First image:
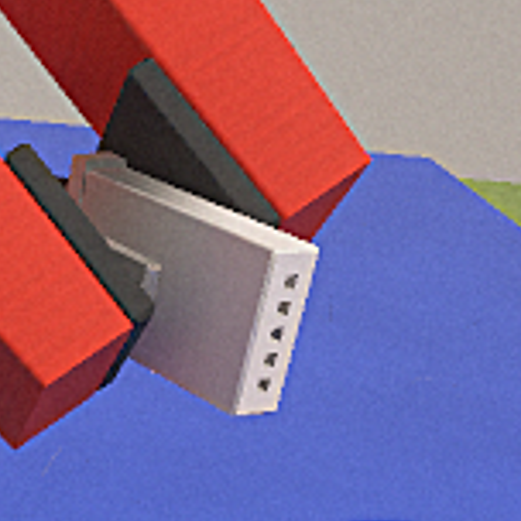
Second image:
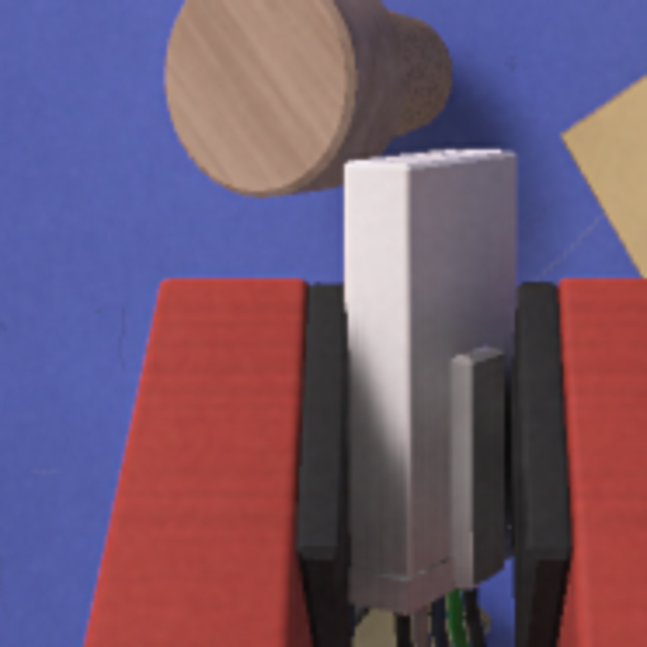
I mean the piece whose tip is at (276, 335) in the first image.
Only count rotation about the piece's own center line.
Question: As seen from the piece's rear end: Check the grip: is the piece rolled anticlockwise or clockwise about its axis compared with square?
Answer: anticlockwise
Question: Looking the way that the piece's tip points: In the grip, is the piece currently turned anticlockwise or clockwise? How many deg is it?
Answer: anticlockwise, 30.8°
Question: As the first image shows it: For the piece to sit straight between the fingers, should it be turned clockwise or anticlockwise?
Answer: anticlockwise
